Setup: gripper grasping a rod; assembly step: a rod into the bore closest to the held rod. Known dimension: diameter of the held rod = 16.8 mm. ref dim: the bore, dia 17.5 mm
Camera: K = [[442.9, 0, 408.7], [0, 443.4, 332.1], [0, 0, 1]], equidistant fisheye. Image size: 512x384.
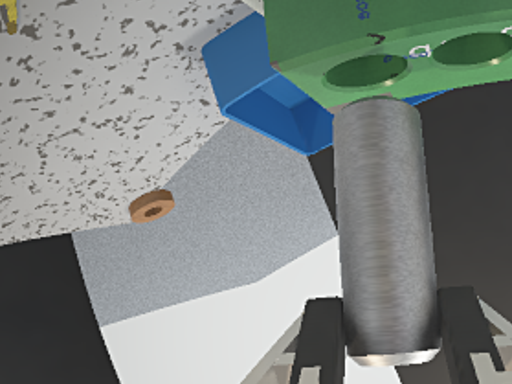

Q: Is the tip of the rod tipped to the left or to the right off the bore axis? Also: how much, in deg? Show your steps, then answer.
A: Tip at [375, 111]
30 mm back along its center line: [387, 262]
If it were straight, that would be at [403, 261]
The difference has a component of 16.1 px to the left
At about 5.43 px/mm, that's 16.1 / 5.43 = 3.0 mm
Its back end leans asin(3.0 / 30) = 6° that way, so its tip points to the right
Final answer: right, 6°
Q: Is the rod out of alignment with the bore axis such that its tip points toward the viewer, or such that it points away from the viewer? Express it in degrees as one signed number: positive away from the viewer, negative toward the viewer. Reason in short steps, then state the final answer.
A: If it were straight, the rod would be seen about 72° from end-on
It's seen about 62° from end-on
Its back end leans 72 - 62 = 10° toward the viewer, so its tip points away from the viewer
Final answer: 10
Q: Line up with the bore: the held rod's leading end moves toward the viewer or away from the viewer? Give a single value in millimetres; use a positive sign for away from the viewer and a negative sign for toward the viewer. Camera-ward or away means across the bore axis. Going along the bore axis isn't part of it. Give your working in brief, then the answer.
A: Tip at [375, 111], bore at [367, 74]
Gap along the axis ≈ 10.7 mm
Pushed straight in, it lands at [366, 63]
Its miss has a component of 11.0 px toward the viewer
Scale that way ≈ 1.89 px/mm
Offset = 11.0 / 1.89 = 5.8 mm
Final answer: 5.8
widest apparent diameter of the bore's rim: 83 px
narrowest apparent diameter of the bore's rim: 31 px
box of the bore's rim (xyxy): [325, 56, 408, 90]
